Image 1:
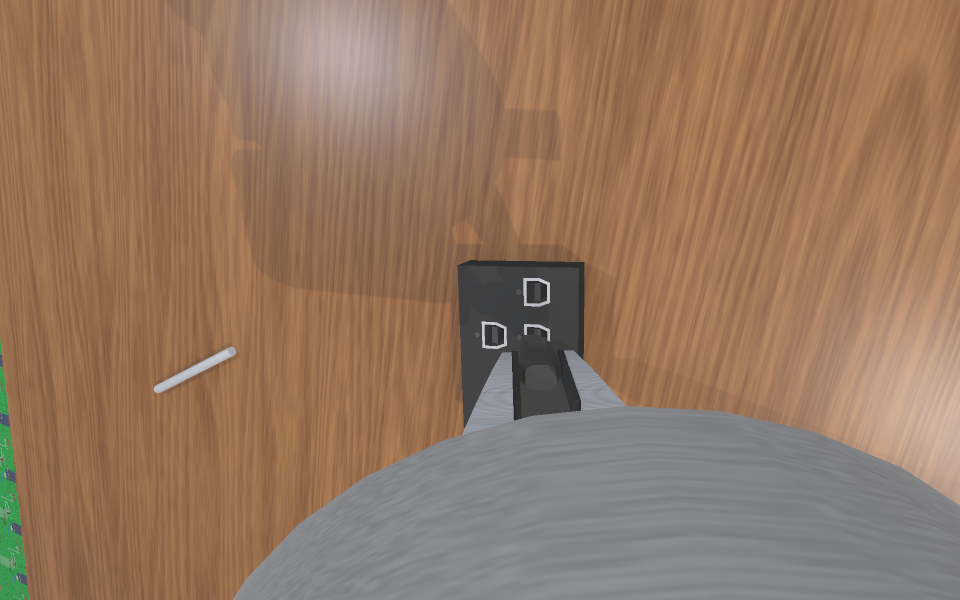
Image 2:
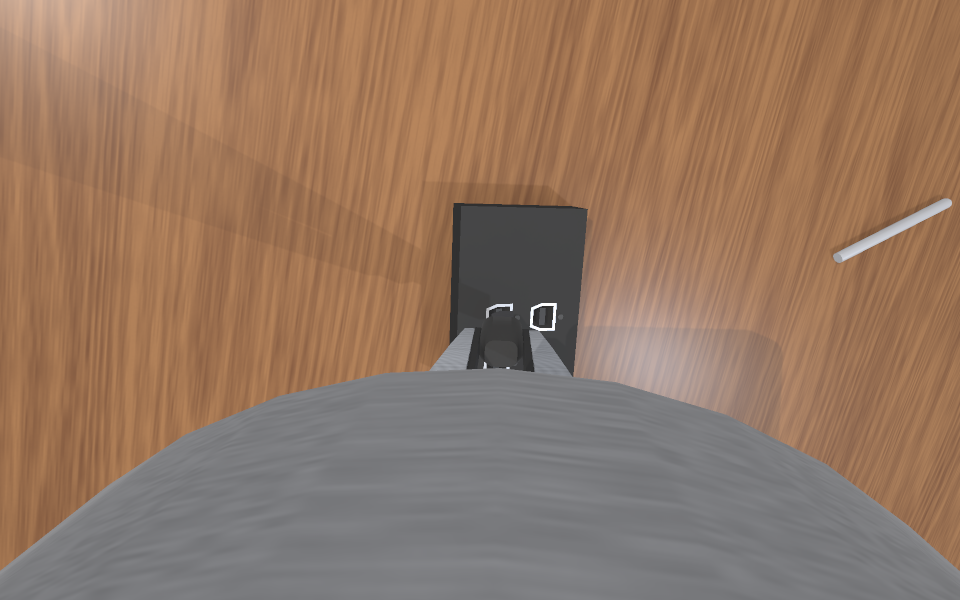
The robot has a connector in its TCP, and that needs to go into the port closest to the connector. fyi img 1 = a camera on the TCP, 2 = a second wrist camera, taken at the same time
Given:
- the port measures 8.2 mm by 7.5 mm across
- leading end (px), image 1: (535, 345)
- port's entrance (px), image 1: (537, 338)
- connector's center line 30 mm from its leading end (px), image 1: (540, 374)
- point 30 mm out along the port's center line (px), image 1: (515, 364)
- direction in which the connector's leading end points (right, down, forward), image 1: [0.05, -0.21, 0.98]
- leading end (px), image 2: (502, 322)
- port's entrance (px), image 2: (499, 318)
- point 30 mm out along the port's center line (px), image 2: (525, 345)
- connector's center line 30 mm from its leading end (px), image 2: (501, 351)
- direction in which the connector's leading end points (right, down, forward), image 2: [0.05, -0.24, 0.97]
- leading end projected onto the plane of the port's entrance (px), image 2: (496, 316)
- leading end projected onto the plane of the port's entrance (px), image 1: (539, 340)
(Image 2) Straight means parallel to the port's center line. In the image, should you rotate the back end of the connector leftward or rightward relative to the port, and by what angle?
Rightward, 16°
